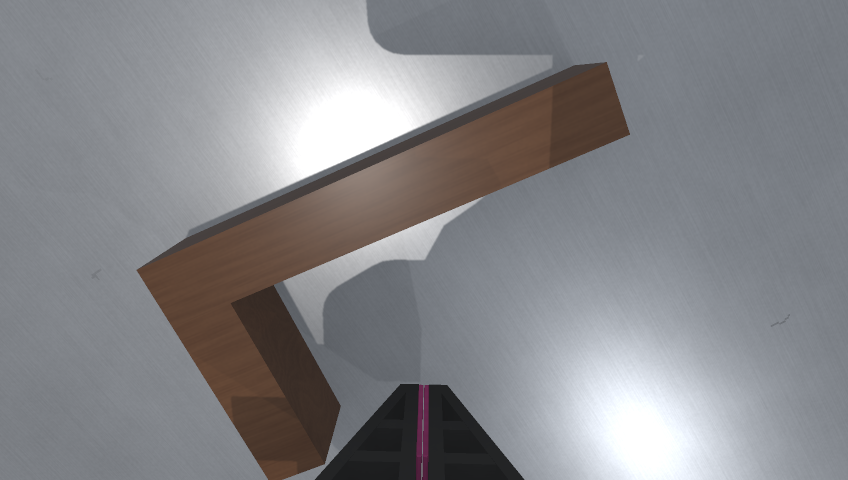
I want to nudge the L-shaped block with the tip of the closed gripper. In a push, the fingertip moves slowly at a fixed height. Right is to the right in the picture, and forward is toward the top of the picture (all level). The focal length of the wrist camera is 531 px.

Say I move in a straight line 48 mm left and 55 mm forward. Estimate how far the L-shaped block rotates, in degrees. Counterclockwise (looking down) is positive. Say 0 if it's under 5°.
-26

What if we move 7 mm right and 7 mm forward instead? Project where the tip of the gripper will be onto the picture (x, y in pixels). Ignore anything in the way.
(449, 388)

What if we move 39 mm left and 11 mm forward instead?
(271, 375)

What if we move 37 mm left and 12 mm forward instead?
(278, 370)
